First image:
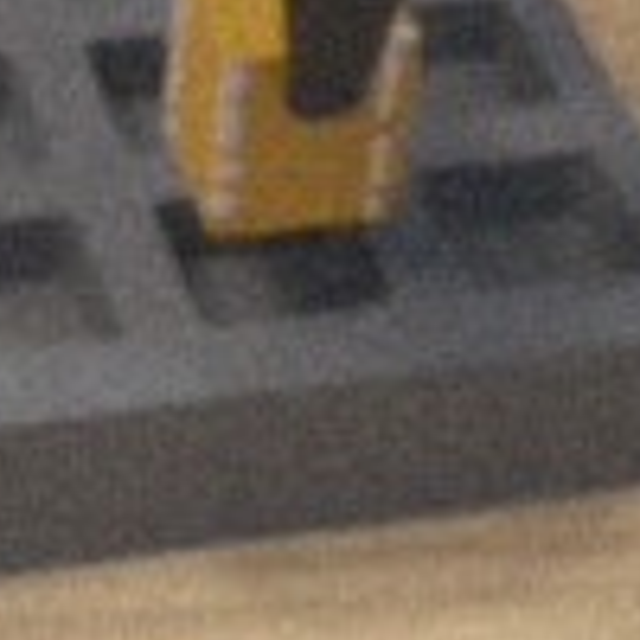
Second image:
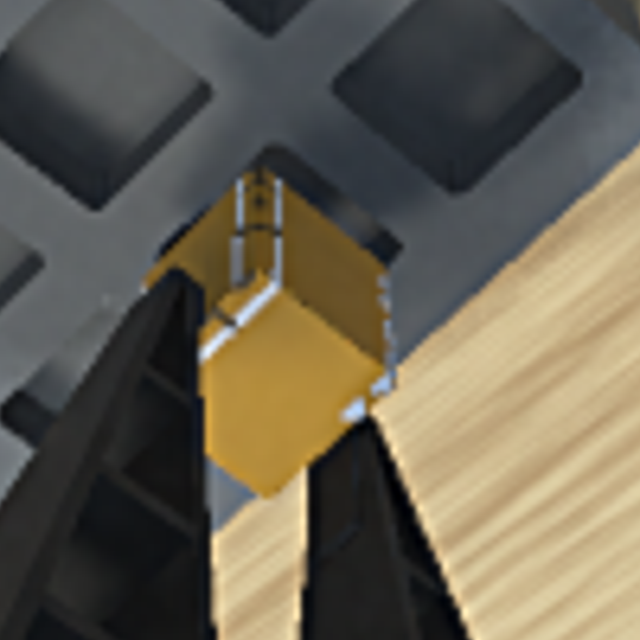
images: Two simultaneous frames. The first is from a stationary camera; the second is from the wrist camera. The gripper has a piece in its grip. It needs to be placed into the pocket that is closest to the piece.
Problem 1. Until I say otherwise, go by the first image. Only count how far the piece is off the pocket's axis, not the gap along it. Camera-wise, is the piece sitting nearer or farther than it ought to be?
farther
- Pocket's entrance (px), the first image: (271, 252)
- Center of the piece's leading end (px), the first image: (277, 167)
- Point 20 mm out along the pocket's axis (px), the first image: (289, 96)
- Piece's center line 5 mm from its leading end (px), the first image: (281, 128)
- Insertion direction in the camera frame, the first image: [-0.04, 0.74, 0.68]
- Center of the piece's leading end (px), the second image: (264, 274)
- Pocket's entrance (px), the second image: (279, 252)
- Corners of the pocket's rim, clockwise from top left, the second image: (150, 258), (274, 136), (408, 247), (285, 362)
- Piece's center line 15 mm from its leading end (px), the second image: (263, 350)
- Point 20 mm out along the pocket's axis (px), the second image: (279, 348)
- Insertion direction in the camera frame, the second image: [-0.05, -0.37, 0.93]
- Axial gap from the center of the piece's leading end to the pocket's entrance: 8.8 mm
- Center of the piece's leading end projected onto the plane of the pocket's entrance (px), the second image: (265, 235)
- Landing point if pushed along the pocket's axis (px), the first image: (269, 234)
